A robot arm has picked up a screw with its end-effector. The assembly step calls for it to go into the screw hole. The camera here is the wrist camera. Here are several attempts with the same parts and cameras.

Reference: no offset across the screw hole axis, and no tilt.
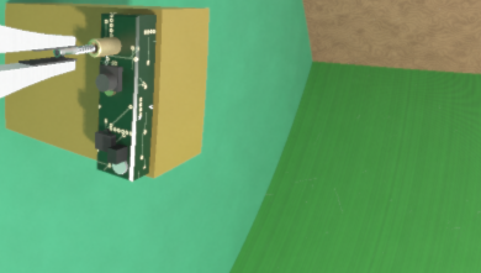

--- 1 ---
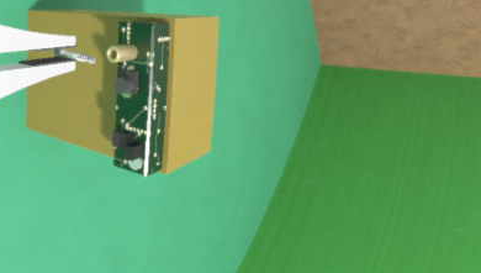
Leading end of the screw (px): [92, 60]
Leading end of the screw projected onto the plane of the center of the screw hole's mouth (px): [122, 56]
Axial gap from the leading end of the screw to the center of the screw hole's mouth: 19.8 mm

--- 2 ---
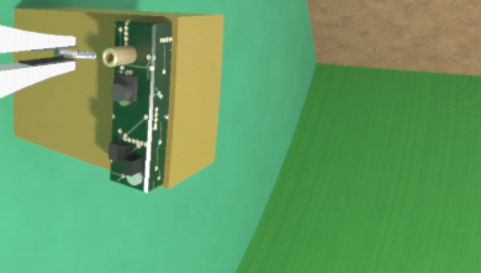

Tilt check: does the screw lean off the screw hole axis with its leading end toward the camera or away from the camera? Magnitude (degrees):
Toward, 2°
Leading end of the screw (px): [93, 55]
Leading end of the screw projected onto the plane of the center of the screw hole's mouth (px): [94, 55]
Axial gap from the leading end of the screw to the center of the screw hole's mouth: 0.4 mm

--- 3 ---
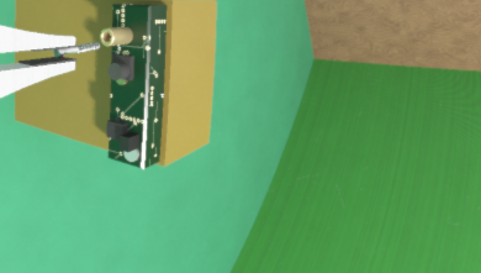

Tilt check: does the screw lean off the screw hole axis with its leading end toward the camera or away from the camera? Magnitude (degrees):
Toward, 10°
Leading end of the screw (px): [97, 45]
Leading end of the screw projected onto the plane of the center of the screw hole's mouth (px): [109, 44]
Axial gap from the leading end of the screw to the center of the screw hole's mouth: 7.7 mm

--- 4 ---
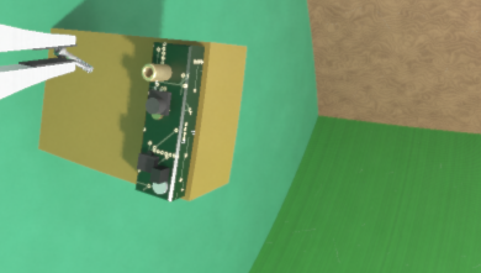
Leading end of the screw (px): [90, 69]
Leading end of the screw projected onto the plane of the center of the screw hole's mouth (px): [130, 70]
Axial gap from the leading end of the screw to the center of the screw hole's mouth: 27.2 mm

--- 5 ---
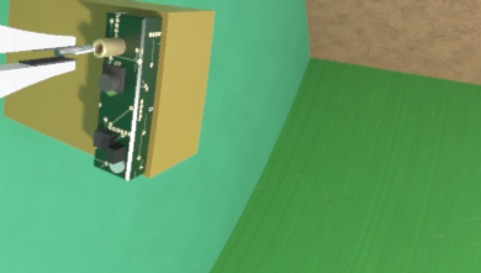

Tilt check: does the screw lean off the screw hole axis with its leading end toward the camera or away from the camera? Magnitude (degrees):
0°
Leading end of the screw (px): [92, 48]
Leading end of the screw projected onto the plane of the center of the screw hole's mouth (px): [94, 48]
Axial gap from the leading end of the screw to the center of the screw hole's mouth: 1.4 mm

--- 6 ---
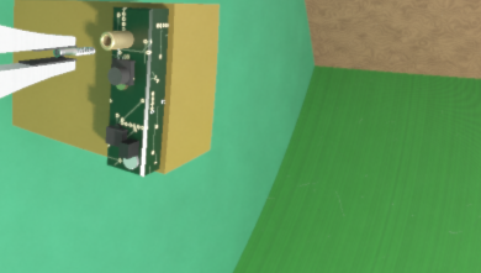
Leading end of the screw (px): [92, 50]
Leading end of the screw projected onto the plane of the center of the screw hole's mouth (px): [98, 50]
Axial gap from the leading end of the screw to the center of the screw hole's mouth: 3.5 mm

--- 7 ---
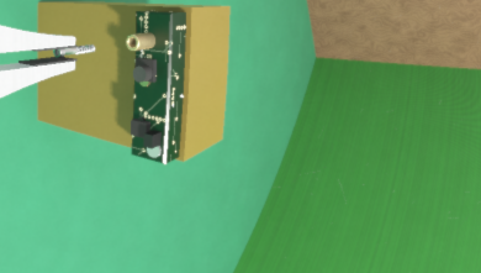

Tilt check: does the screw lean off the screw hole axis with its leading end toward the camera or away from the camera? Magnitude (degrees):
0°
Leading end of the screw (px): [92, 48]
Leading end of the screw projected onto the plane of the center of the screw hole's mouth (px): [131, 43]
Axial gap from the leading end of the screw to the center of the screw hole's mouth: 27.0 mm
